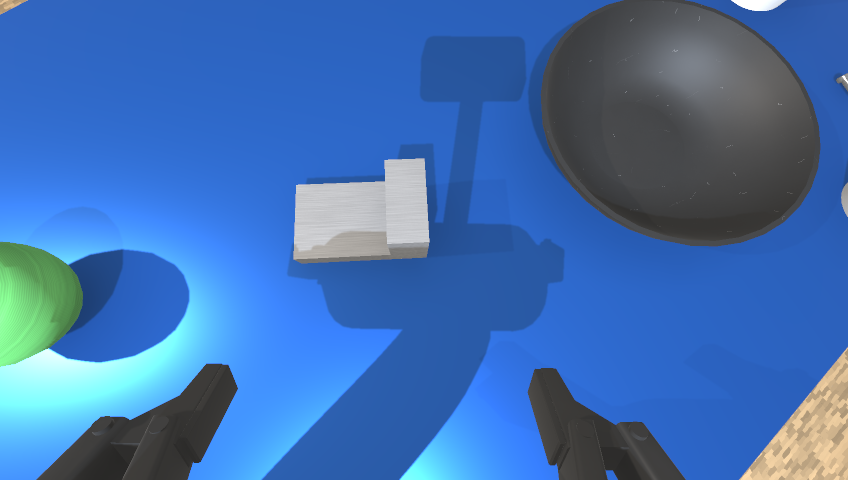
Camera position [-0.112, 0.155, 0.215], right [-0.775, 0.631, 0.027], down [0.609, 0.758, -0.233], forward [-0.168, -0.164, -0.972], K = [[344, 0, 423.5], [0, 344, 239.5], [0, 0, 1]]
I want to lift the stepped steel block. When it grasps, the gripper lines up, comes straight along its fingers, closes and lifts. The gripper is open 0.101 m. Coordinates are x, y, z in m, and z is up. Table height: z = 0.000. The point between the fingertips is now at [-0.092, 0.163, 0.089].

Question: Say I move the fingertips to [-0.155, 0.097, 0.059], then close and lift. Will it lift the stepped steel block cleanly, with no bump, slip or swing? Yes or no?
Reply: No

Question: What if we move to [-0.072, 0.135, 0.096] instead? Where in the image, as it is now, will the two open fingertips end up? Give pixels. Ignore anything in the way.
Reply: [125, 350] and [436, 355]

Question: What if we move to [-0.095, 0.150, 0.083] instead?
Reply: [231, 341] and [507, 345]

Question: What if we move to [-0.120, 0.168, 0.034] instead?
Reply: [343, 332] and [541, 335]

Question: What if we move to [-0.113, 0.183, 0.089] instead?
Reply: [319, 385] and [613, 389]

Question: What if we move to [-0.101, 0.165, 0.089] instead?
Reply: [260, 362] and [553, 366]

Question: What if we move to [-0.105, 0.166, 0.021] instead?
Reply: [322, 345] and [509, 348]

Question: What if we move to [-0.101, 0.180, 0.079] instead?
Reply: [296, 394] and [570, 397]
